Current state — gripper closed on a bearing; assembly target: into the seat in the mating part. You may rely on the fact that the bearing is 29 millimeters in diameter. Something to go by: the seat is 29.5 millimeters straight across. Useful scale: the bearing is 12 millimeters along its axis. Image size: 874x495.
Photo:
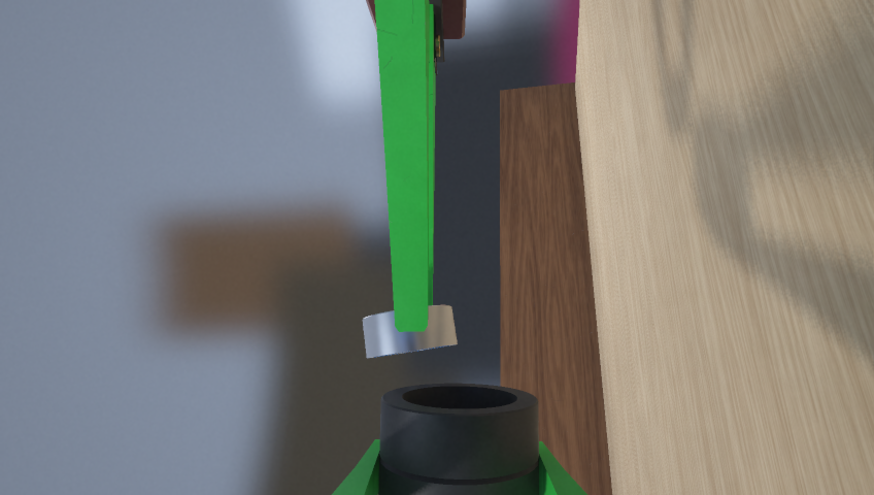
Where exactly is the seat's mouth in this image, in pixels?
[459, 396]
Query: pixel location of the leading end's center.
[412, 351]
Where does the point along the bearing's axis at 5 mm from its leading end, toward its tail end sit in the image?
[410, 335]
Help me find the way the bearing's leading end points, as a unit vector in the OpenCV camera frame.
[0.15, 0.97, -0.20]
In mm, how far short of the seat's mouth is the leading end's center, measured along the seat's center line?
8.1 mm
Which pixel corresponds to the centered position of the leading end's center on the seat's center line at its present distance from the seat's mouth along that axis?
[459, 363]
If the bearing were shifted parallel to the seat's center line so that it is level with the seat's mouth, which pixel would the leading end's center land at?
[412, 377]
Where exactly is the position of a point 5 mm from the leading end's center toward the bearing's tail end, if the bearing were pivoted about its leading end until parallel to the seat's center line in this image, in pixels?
[412, 335]
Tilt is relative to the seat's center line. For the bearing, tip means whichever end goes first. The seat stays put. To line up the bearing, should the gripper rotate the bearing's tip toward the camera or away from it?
Rotate the tip 6° away from the camera.
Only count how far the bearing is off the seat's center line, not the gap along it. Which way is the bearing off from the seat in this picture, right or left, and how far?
Left, 13.5 mm
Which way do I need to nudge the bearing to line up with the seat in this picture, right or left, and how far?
Right, 13.5 mm
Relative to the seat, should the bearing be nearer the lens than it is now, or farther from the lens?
Nearer
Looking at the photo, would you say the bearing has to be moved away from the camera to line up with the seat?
No
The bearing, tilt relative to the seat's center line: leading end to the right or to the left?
Right
